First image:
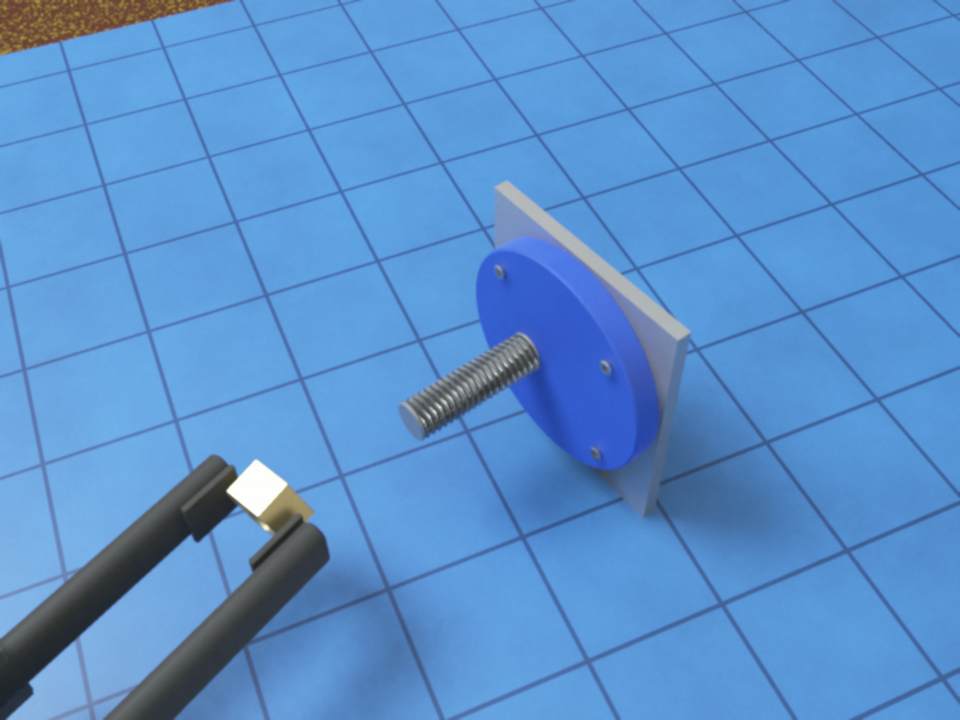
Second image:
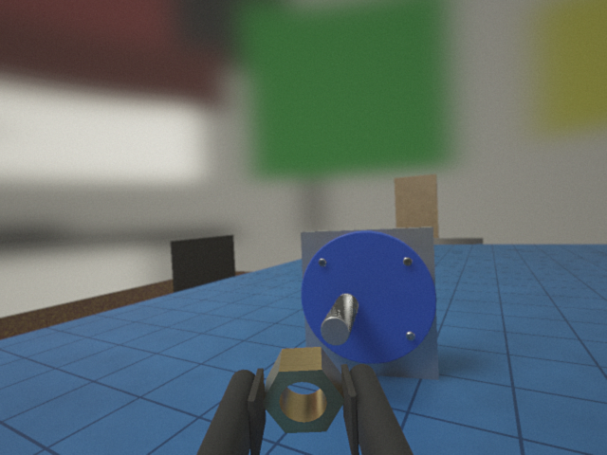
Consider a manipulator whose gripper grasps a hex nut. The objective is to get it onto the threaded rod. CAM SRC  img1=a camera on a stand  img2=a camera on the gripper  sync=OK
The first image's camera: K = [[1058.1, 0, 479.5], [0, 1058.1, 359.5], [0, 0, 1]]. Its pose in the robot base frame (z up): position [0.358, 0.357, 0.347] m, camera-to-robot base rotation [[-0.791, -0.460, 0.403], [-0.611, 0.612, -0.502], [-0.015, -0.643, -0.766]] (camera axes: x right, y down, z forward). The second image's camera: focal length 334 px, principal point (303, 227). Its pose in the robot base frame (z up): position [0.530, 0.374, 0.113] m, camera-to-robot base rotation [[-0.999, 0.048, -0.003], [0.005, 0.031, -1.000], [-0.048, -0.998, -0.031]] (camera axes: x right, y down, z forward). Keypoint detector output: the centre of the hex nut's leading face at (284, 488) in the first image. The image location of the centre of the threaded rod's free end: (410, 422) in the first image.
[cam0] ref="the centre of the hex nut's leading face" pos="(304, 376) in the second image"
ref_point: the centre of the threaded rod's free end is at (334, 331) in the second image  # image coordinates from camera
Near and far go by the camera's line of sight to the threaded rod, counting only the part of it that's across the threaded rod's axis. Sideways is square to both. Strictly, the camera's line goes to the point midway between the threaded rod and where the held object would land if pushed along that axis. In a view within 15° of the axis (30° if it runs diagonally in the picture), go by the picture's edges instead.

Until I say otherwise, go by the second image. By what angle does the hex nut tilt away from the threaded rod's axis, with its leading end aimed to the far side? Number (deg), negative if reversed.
-5.2

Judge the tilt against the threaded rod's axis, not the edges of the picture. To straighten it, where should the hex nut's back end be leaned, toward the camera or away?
It should be leaned toward the camera.
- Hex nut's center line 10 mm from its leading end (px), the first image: (263, 510)
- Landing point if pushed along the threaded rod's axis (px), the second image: (326, 333)
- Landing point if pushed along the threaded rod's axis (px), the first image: (403, 416)
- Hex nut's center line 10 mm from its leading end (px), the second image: (303, 395)
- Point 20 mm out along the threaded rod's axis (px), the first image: (362, 451)

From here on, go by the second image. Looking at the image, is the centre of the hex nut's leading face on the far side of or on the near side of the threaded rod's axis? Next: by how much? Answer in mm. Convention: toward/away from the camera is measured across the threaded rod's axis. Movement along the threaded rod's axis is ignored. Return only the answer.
Far side, 3.0 mm

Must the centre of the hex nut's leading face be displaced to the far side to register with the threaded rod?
No
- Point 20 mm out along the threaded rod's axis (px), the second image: (328, 346)

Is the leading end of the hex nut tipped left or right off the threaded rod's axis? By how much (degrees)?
Left, 16.2°

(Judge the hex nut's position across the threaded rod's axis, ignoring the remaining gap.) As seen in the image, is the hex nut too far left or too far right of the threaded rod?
Too far left

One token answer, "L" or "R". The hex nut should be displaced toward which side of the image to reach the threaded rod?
R
